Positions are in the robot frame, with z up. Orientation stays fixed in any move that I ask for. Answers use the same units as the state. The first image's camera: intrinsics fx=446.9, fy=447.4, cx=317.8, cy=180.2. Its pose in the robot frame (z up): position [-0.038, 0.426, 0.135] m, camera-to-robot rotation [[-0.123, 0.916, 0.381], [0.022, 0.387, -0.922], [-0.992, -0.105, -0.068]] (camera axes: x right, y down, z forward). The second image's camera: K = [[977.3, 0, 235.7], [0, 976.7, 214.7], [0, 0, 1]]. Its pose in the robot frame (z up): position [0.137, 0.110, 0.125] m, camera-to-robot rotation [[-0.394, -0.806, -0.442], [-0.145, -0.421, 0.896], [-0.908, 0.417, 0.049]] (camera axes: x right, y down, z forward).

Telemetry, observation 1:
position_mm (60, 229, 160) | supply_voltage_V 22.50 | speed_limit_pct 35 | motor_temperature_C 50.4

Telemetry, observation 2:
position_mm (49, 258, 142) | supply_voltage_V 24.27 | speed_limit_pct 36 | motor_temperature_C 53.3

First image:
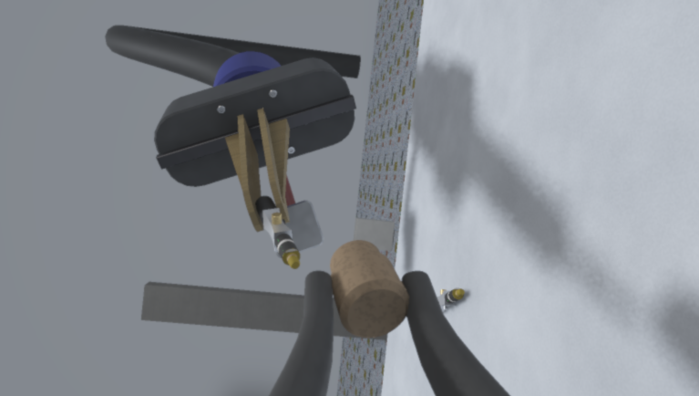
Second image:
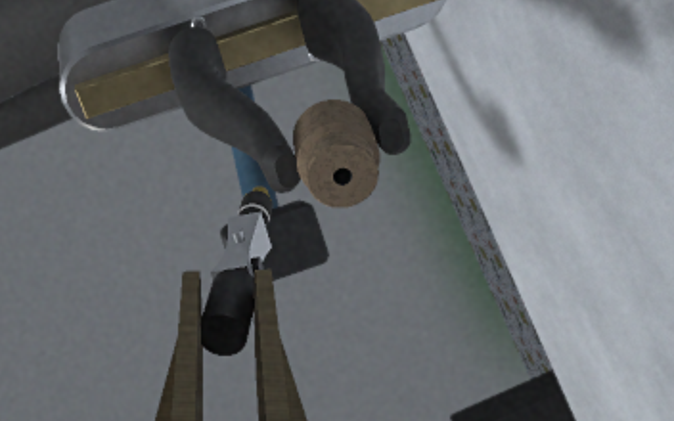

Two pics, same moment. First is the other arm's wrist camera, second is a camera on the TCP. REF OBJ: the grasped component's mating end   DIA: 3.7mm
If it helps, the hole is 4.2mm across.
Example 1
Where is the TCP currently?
(49, 258, 142)

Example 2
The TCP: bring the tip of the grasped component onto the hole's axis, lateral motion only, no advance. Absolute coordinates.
(39, 256, 126)

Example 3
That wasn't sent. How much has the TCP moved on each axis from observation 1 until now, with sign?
(-11, 29, -18)

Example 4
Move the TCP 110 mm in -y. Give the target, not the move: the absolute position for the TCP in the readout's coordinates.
(49, 148, 142)
